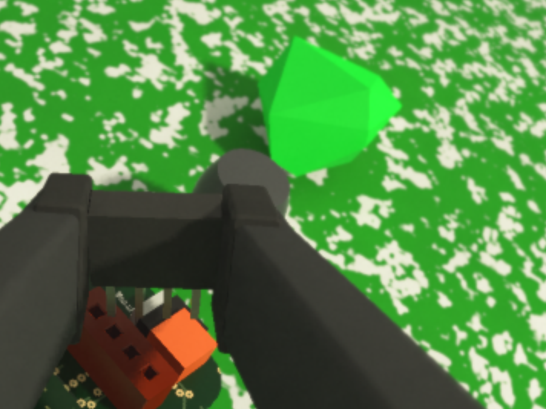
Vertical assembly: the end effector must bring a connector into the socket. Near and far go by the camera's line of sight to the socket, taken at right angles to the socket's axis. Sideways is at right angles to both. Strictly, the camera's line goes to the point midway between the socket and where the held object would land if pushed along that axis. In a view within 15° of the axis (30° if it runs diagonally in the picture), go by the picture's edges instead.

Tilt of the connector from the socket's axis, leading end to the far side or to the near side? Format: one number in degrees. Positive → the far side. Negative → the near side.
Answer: -1
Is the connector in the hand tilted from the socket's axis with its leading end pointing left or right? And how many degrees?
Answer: right, 16°
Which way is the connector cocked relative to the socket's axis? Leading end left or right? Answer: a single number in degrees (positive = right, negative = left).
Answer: 16
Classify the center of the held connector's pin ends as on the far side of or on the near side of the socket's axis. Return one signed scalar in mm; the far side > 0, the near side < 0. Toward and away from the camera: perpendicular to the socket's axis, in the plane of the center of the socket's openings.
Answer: 5.7
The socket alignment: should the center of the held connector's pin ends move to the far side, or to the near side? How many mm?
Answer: near side, 5.7 mm
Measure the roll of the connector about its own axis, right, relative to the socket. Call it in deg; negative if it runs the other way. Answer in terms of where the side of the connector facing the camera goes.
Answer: 45
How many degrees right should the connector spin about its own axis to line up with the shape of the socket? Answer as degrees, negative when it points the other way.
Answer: -45
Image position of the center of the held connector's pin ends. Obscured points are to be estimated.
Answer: [152, 314]
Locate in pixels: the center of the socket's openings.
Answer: [122, 341]
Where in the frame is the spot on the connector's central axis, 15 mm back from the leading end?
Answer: [154, 258]
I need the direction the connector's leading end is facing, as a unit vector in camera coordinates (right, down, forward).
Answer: [-0.03, 0.72, 0.69]
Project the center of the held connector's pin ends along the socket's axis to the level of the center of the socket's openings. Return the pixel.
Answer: [147, 325]
